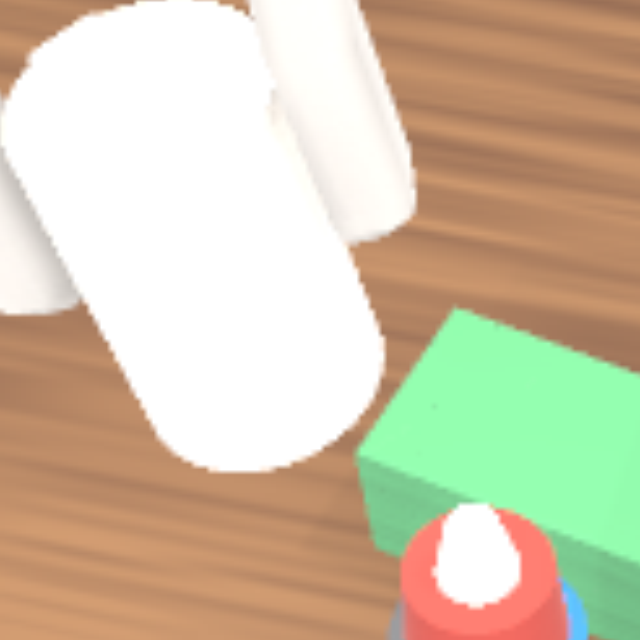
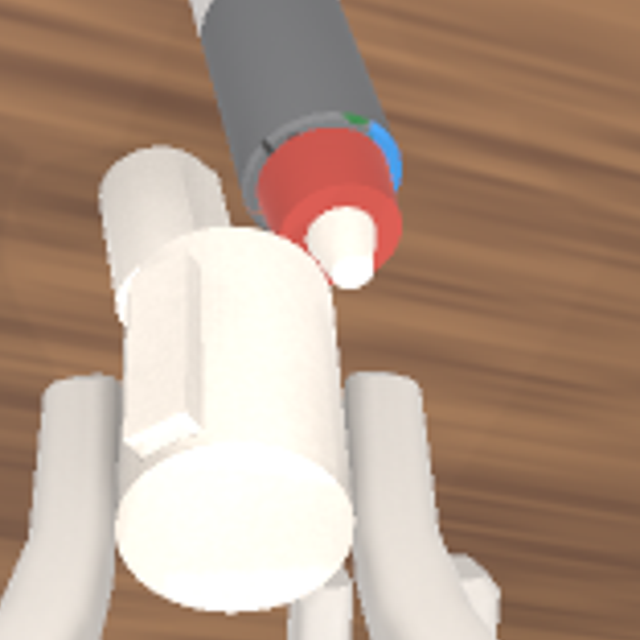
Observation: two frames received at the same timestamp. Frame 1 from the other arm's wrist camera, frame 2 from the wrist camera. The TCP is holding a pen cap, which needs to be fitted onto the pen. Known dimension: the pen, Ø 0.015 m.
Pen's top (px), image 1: (472, 525)
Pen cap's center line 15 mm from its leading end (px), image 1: (203, 240)
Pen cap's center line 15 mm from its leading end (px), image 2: (232, 416)
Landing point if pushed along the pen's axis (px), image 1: (290, 473)
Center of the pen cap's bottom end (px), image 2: (229, 307)
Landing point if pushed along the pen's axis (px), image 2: (210, 228)
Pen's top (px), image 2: (352, 272)

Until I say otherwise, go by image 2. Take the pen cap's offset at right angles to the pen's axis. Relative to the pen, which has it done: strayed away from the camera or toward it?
toward

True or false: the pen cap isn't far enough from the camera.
True
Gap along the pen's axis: 12 mm
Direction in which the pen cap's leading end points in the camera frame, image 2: [-0.02, -0.58, 0.81]
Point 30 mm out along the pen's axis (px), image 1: (435, 267)
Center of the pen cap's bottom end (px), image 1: (266, 377)

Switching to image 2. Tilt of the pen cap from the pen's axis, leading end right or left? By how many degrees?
7 degrees right
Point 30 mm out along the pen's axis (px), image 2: (422, 484)

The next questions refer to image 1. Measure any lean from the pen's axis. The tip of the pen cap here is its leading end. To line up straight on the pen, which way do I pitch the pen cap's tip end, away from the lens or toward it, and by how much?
Away from the lens, 3°

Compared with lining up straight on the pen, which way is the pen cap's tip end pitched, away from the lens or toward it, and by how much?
Toward the lens, 3°
